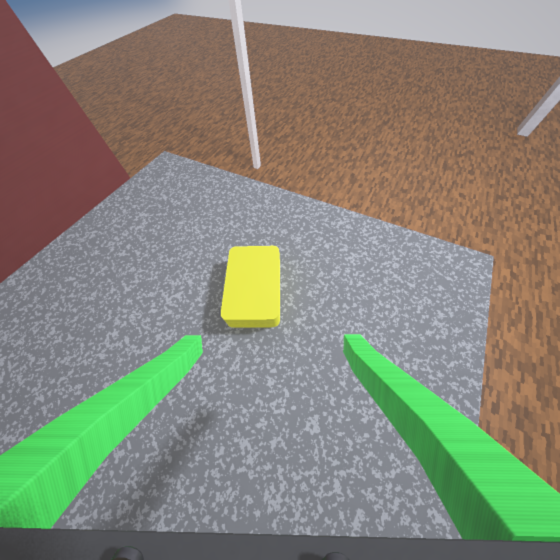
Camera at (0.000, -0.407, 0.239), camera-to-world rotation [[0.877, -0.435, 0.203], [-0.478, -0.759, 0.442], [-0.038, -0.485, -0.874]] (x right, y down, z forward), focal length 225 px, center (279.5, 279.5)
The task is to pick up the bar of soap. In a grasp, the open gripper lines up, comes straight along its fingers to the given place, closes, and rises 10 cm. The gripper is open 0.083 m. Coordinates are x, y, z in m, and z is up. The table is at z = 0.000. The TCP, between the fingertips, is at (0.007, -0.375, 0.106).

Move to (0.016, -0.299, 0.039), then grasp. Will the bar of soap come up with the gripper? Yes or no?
No

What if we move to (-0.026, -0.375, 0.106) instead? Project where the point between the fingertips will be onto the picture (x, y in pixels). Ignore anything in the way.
(219, 372)

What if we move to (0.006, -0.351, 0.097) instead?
(255, 315)

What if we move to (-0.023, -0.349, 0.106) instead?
(209, 329)

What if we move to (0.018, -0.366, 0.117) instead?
(280, 315)

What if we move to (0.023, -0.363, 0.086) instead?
(286, 324)

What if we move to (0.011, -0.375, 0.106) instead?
(278, 340)

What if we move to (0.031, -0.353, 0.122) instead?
(289, 284)
